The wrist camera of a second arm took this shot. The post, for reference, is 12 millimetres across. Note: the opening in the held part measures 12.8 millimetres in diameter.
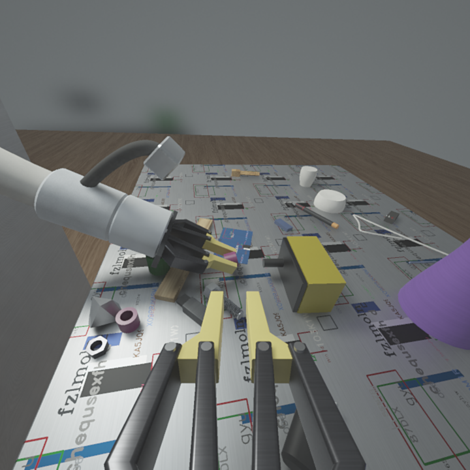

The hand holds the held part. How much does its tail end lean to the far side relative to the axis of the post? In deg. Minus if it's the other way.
6

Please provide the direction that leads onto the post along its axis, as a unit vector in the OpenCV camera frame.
[0.99, 0.00, 0.11]

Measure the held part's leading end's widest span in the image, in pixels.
15

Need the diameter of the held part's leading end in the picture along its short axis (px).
0

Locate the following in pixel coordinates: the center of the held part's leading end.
(237, 258)

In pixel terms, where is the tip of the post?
(263, 263)

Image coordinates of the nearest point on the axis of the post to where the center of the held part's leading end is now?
(237, 263)

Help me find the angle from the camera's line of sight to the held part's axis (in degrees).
89

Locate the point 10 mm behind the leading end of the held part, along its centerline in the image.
(230, 260)

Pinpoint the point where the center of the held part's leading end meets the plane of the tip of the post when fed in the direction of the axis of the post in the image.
(261, 258)

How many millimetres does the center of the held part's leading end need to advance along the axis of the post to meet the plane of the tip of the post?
34.7 mm

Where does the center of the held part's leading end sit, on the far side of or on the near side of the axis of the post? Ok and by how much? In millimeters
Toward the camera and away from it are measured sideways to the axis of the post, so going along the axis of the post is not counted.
Hard to tell from this view: somewhere between 9.0 mm to the near side and 15.0 mm to the far side. I'd look again from closer, or from another side.

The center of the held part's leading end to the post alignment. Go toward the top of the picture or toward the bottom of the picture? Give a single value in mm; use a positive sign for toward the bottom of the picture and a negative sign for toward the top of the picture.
6.3
